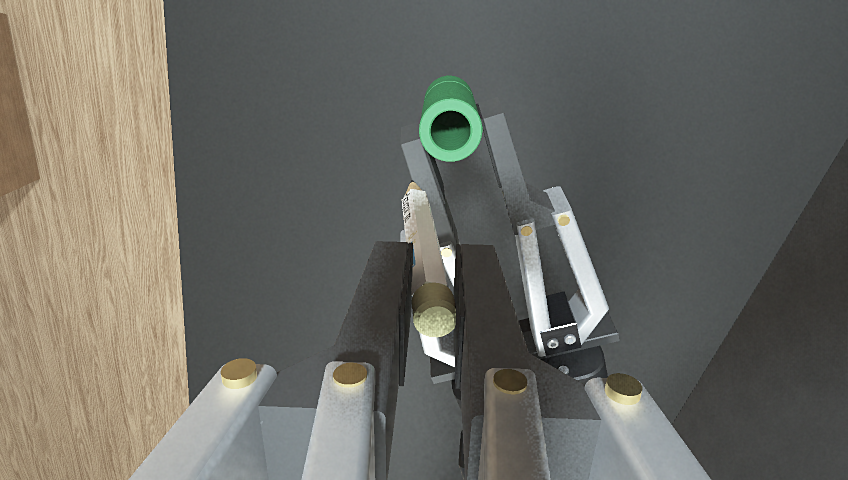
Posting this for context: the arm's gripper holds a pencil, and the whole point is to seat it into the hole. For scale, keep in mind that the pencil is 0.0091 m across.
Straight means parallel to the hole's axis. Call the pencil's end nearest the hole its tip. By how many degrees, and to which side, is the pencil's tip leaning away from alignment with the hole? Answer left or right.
6.3 degrees, left
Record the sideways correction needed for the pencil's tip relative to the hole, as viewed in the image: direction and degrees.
Right, 6.3°
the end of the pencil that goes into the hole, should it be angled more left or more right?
right
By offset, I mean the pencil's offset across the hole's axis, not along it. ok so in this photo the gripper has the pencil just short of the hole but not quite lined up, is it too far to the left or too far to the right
too far to the left
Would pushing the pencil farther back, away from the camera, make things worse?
Yes
